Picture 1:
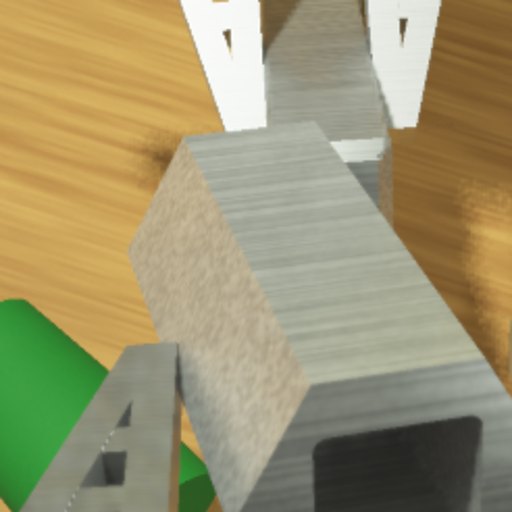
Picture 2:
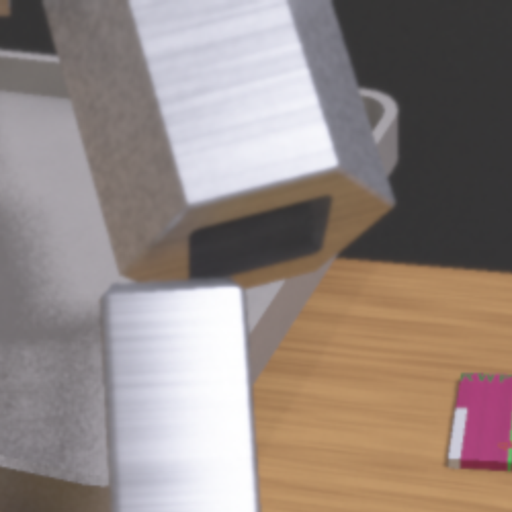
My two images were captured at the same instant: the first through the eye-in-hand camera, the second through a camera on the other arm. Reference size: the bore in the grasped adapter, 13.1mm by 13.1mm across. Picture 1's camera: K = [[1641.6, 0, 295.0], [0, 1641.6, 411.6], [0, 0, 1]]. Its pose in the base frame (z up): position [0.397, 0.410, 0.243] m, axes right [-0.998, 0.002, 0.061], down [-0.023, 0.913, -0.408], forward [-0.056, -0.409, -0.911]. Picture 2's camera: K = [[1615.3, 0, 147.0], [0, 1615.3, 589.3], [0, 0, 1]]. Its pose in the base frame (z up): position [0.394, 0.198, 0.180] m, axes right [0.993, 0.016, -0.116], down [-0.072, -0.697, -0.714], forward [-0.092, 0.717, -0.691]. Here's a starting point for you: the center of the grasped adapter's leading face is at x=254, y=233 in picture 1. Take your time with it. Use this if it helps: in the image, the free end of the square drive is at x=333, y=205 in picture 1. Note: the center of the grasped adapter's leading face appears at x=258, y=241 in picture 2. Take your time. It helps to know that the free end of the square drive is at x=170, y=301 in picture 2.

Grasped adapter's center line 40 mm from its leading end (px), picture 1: x=363, y=436
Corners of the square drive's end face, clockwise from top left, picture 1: x=278, y=161, x=382, y=154, x=385, y=248, x=285, y=254
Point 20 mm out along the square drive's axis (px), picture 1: x=345, y=294
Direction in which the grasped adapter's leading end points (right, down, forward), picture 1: [-0.24, -0.50, 0.83]
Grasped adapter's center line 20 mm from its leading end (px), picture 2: x=200, y=47
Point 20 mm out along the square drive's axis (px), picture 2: x=158, y=97
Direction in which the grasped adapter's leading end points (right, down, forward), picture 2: [0.26, 0.95, -0.19]
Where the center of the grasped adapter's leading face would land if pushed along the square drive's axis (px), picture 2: x=262, y=296
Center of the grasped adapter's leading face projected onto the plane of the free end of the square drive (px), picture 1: x=253, y=211
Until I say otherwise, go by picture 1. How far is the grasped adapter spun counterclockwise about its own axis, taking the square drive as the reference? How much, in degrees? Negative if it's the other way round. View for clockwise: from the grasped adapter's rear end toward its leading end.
-1
